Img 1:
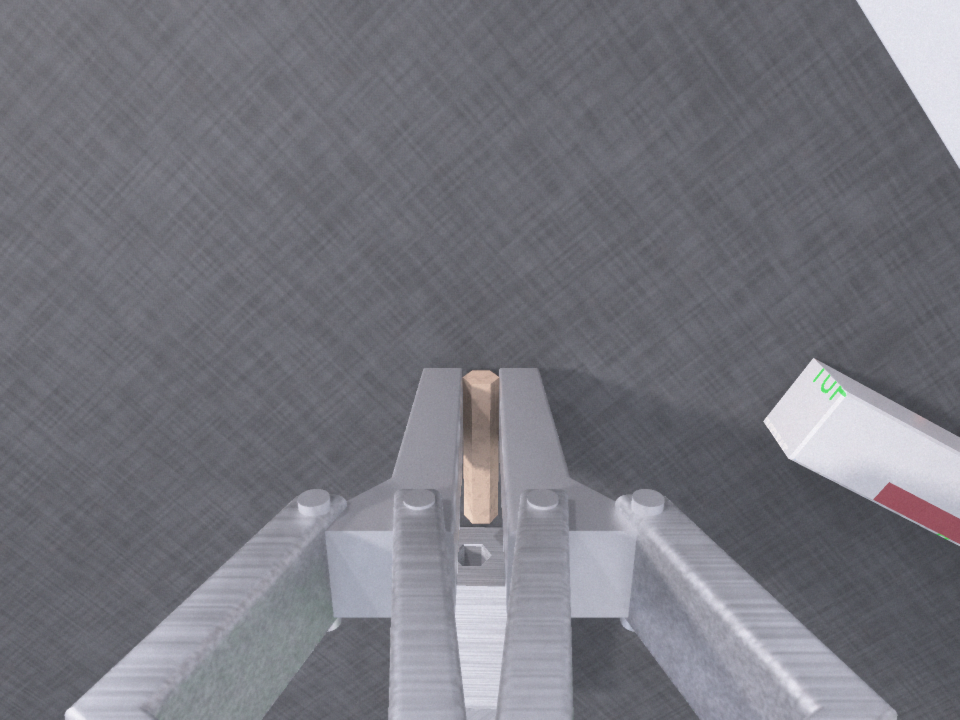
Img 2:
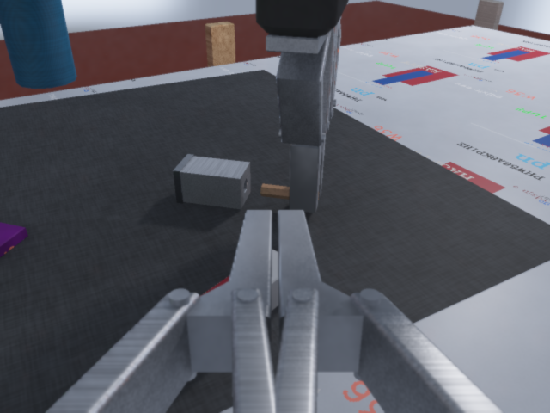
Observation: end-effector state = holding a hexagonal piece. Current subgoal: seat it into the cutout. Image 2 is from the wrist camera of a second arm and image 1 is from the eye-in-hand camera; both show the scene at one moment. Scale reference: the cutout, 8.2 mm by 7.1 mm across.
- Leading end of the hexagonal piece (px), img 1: (481, 514)
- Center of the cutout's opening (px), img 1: (472, 554)
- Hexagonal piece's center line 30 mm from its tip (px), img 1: (481, 395)
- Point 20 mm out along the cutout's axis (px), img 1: (471, 481)
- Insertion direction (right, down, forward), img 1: [0.00, 0.91, 0.41]
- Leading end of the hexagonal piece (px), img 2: (262, 189)
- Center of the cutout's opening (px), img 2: (245, 185)
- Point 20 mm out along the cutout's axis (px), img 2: (277, 189)
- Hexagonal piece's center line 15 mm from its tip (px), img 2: (286, 192)
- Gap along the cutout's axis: 10.8 mm
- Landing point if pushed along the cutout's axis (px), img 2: (244, 187)
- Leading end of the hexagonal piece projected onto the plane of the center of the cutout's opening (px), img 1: (481, 553)
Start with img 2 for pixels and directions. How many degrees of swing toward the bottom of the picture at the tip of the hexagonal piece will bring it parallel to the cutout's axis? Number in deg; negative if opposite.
0
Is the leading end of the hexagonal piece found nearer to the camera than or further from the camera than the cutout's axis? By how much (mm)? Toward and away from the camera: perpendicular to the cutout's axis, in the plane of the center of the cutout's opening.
Nearer, 1.5 mm
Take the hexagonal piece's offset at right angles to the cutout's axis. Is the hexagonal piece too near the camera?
Yes
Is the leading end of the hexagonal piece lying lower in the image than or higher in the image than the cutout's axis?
Lower
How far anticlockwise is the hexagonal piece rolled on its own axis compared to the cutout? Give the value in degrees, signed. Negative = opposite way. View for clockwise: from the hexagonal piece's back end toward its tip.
2
